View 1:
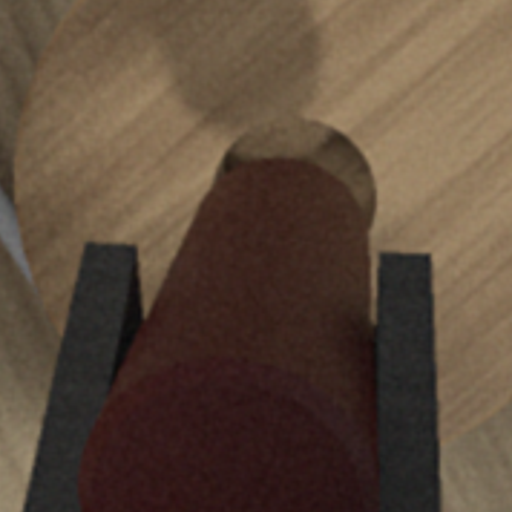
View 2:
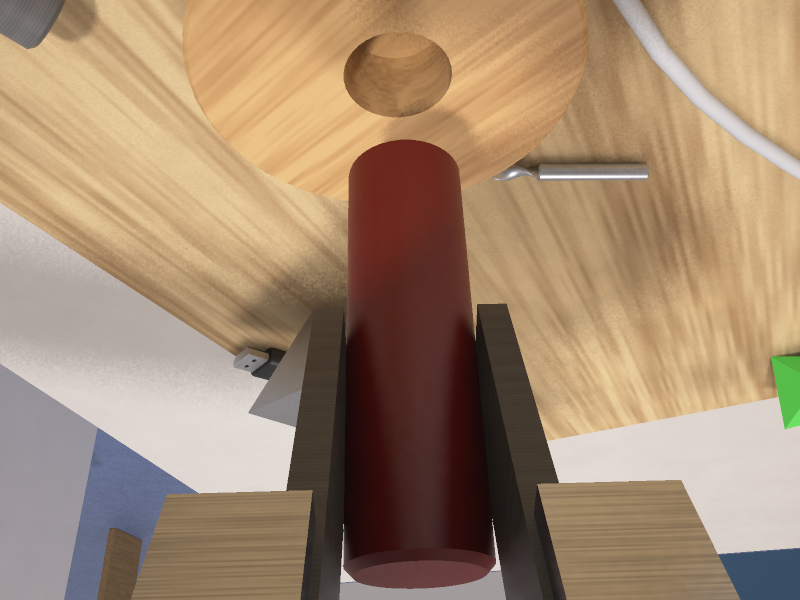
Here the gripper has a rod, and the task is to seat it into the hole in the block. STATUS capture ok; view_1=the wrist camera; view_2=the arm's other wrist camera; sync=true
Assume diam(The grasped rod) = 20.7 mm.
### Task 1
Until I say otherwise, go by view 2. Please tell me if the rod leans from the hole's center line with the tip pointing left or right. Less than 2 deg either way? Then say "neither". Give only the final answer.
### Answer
neither

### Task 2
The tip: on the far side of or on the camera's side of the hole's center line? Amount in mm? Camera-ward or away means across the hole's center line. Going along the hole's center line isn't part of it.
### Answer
Far side, 0.5 mm

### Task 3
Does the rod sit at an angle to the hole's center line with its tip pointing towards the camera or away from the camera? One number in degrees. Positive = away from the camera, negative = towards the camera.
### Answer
0
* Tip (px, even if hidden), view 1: (280, 242)
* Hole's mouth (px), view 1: (293, 199)
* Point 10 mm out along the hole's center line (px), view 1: (289, 215)
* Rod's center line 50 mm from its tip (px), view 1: (249, 394)
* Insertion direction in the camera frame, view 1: [0.06, -0.07, 1.00]
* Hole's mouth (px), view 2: (397, 77)
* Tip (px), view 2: (404, 174)
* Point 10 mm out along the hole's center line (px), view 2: (399, 112)
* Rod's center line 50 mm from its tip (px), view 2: (414, 426)
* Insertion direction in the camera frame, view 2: [-0.03, -0.85, 0.52]
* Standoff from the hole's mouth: 25.8 mm
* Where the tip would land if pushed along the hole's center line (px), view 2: (399, 79)
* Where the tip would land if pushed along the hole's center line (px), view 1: (291, 195)
